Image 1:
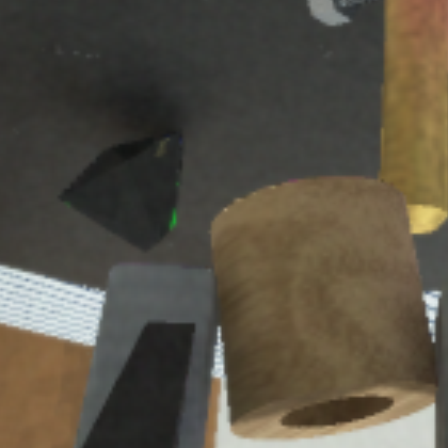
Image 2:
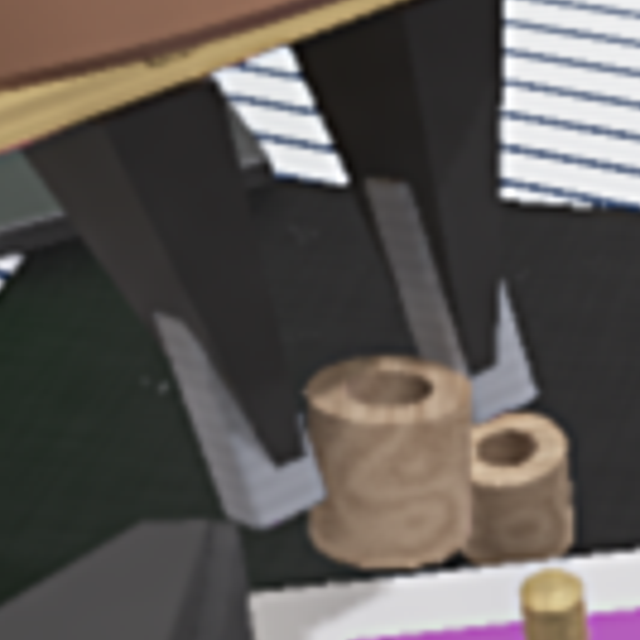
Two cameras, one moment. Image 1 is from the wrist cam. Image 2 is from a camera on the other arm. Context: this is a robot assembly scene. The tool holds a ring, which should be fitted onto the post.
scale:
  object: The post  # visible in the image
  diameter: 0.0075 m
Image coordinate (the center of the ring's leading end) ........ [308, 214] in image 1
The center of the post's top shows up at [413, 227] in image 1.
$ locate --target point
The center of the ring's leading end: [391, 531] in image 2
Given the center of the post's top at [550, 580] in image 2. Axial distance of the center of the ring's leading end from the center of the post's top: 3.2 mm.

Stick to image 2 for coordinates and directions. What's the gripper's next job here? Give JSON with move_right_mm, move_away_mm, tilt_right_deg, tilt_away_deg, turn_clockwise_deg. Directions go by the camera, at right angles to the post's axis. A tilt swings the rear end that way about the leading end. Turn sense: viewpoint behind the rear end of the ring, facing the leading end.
{"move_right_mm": 17.1, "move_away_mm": -8.4, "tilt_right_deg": -7, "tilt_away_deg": -11, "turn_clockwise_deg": 0}
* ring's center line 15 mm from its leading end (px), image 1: [332, 378]
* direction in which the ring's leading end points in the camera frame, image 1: [-0.17, -0.85, 0.50]
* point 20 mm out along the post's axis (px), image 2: [535, 439]
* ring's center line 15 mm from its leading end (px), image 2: [389, 412]
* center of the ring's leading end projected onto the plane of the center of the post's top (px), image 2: [394, 553]
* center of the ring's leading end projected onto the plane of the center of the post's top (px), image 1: [310, 181]
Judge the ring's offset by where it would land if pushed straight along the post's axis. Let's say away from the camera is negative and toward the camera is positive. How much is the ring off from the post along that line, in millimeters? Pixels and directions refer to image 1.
+16 mm
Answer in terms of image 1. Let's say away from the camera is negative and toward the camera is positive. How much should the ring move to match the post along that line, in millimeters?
-16 mm
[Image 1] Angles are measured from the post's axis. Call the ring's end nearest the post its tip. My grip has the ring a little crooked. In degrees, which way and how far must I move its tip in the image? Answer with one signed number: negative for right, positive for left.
-11°
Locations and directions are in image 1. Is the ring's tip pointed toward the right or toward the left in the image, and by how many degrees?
Toward the left, 11°
